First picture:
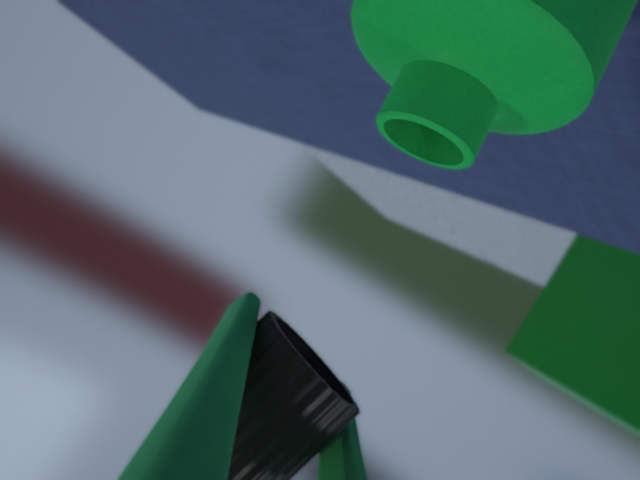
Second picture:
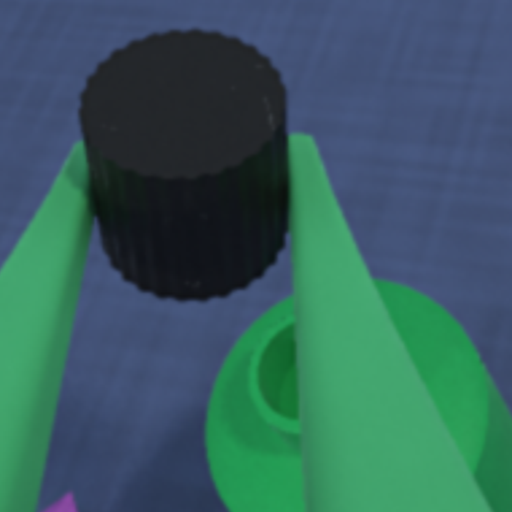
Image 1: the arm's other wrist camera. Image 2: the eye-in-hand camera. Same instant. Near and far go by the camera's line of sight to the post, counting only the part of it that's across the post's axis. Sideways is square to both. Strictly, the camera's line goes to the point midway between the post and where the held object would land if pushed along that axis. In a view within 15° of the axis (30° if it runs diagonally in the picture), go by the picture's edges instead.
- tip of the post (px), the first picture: (422, 143)
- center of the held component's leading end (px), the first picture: (314, 359)
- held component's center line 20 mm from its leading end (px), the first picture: (240, 429)
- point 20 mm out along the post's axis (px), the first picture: (380, 227)
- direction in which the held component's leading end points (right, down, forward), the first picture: [0.73, -0.68, 0.07]
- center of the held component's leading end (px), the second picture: (194, 223)
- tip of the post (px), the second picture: (307, 368)
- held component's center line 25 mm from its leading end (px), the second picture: (182, 100)
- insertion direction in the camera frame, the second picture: [0.38, 0.59, 0.71]
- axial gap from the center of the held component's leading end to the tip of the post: 50 mm
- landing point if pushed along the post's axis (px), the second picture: (307, 368)
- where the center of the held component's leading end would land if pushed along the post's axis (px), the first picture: (422, 143)
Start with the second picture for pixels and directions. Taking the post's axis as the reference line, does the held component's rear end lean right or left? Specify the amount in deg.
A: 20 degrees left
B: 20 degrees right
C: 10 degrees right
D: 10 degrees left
B
